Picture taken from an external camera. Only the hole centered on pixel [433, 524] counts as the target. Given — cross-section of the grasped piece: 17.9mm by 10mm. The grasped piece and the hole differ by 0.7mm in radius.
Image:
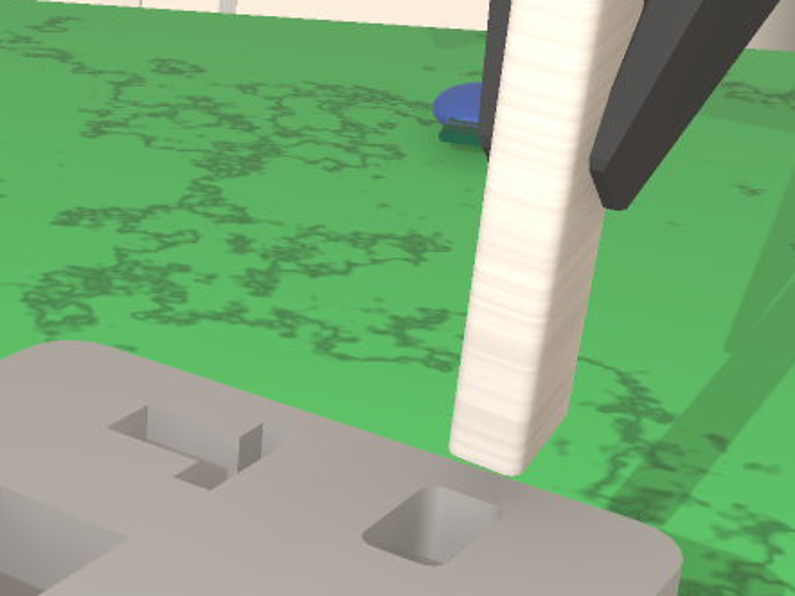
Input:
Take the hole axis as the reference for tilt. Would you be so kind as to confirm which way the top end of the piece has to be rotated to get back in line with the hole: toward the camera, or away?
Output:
Away
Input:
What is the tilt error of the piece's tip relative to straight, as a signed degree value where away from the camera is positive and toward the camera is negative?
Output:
+11°
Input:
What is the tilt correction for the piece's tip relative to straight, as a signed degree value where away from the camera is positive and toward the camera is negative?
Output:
-11°
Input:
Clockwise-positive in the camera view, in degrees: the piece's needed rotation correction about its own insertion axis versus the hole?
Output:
3°
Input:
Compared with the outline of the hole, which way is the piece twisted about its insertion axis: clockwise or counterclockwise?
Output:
It's twisted counterclockwise.
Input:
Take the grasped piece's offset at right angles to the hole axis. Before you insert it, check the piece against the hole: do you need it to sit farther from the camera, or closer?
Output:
Closer
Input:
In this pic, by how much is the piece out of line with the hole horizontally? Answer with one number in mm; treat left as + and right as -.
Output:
-7.8 mm
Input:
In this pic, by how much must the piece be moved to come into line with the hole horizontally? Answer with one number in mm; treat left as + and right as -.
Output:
+7.8 mm
